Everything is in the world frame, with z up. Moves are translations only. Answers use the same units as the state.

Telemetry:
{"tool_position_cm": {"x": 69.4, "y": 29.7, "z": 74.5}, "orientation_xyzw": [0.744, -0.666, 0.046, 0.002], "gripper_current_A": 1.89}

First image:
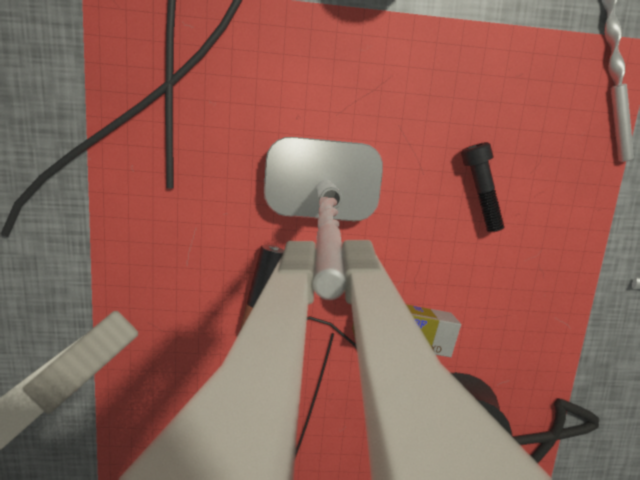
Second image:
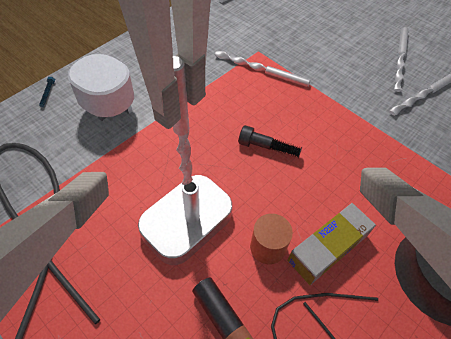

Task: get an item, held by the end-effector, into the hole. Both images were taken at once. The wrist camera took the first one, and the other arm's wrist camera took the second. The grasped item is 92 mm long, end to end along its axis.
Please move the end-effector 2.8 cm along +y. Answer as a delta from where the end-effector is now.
{"x": 0.0, "y": 2.8, "z": 0.0}
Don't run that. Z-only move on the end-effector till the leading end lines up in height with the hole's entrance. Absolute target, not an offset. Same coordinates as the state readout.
{"x": 69.4, "y": 29.7, "z": 73.6}
